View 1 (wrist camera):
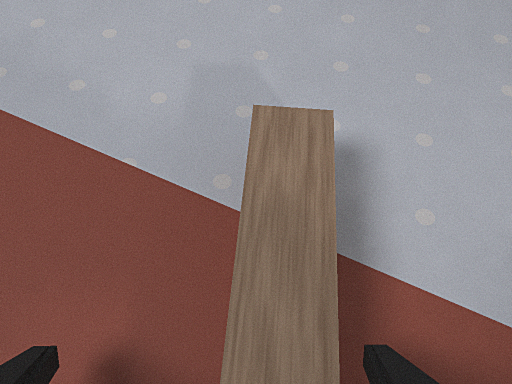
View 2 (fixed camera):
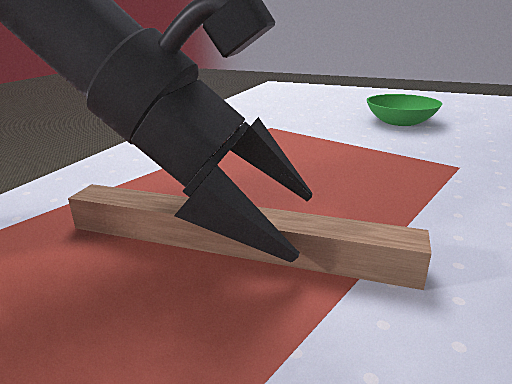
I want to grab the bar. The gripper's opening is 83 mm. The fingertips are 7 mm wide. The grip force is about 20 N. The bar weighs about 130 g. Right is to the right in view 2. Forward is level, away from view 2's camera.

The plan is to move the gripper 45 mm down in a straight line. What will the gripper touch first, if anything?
The table
